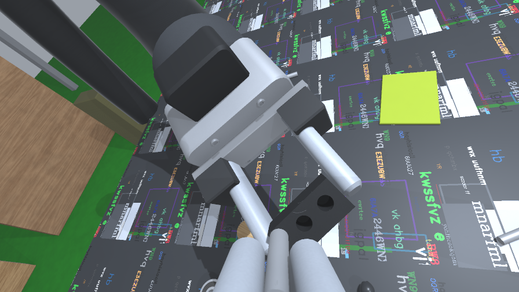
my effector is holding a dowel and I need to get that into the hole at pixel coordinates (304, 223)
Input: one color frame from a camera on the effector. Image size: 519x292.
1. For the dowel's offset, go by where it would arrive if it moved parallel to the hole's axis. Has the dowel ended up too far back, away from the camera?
No
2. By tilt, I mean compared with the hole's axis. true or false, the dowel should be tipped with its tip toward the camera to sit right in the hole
false
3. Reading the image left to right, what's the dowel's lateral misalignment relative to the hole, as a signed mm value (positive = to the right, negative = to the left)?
-10.7 mm
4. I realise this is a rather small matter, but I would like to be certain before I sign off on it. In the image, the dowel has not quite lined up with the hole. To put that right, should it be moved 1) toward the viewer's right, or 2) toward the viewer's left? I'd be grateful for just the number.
1
